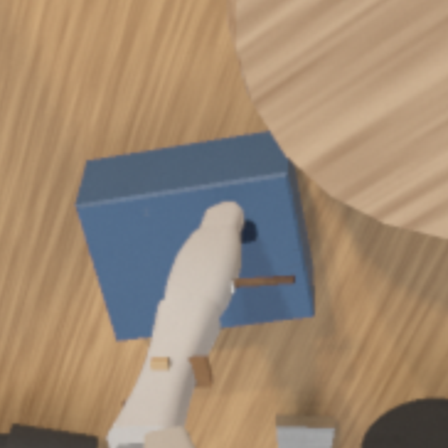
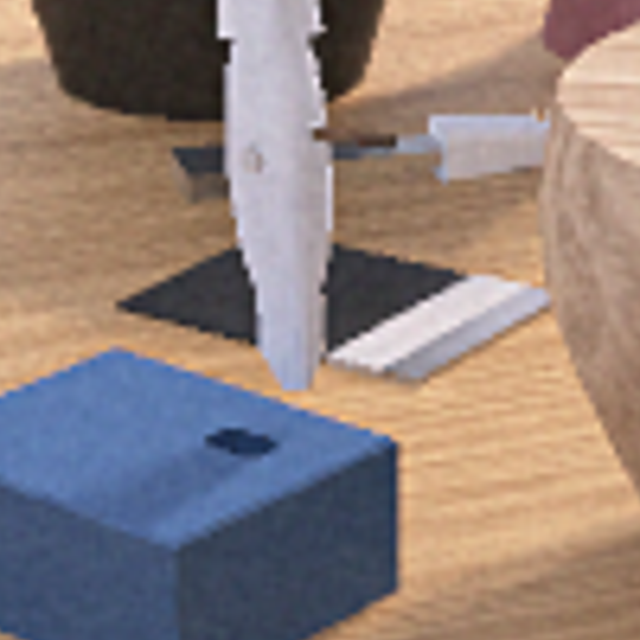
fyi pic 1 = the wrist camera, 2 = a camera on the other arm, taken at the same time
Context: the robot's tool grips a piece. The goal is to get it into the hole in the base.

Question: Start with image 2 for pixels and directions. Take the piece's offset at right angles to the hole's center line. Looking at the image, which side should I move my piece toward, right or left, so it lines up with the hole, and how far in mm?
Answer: Left, 4.2 mm
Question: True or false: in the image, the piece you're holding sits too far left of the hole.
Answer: False
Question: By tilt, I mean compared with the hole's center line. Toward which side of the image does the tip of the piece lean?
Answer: Right
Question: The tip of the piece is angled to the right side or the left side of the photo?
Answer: It is angled to the right side.
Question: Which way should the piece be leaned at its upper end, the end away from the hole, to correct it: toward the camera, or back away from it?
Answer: Toward the camera
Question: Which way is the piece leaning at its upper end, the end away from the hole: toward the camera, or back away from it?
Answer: Back away from it
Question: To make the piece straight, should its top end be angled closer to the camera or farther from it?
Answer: It should be angled closer to the camera.
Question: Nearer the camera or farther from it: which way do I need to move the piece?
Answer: Nearer the camera.
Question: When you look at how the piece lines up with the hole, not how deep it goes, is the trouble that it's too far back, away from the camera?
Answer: Yes
